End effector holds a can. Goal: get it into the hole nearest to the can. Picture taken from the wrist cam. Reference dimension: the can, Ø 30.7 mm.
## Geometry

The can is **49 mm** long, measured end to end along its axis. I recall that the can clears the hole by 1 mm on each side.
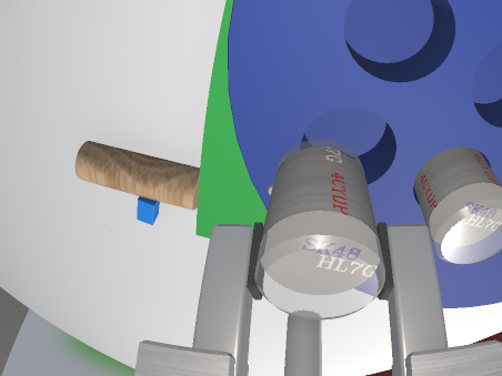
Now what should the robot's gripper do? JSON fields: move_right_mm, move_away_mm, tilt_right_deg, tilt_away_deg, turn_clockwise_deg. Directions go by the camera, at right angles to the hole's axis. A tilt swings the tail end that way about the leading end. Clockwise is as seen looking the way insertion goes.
{"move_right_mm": 10.3, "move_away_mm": -8.7, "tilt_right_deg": 0, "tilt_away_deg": 6, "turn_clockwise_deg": 0}
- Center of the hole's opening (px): [348, 151]
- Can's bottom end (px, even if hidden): [320, 176]
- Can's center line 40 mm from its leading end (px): [320, 261]
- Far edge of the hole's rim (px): [349, 188]
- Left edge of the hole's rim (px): [300, 154]
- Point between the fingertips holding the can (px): [320, 230]
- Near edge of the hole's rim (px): [347, 107]
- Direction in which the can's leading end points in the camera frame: [0.00, -0.56, 0.83]
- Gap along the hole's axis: 1.5 mm
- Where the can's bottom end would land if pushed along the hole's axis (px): [320, 174]
